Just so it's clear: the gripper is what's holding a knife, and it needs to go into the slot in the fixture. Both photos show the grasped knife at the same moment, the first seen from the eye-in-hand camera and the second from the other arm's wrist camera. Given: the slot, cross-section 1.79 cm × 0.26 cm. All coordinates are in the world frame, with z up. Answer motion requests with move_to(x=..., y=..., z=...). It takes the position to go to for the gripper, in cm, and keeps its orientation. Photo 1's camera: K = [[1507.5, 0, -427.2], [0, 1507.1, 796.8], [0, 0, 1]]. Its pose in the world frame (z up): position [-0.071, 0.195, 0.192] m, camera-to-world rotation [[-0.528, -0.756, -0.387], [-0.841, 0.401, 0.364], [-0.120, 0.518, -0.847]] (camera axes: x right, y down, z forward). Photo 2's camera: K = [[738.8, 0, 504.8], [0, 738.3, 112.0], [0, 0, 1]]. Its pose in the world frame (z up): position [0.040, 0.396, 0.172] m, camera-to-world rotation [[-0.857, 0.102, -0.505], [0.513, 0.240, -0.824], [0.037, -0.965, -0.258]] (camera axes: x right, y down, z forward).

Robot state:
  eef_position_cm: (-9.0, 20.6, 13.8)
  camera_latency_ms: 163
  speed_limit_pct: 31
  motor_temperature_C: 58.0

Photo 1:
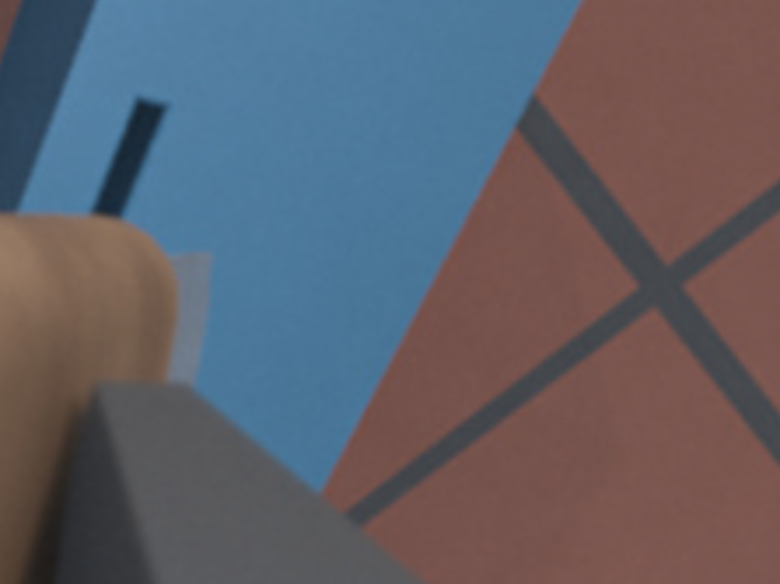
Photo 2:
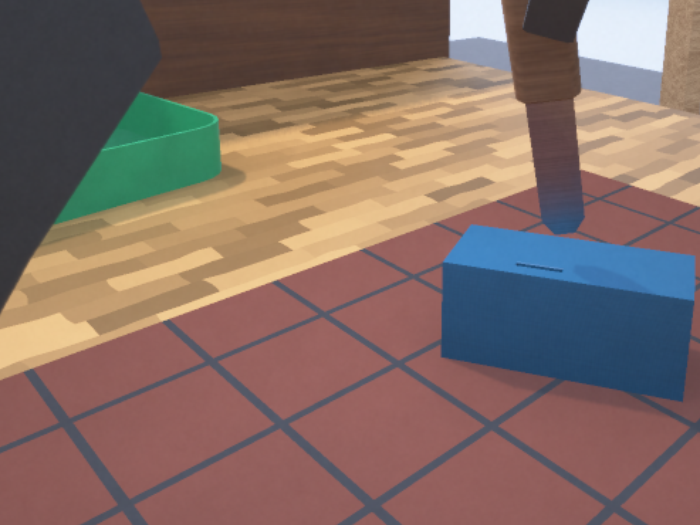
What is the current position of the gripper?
(-9.0, 20.6, 13.8)
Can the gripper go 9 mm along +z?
move_to(x=-9.0, y=20.6, z=14.7)
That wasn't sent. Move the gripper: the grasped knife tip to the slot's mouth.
move_to(x=-7.8, y=20.7, z=12.7)
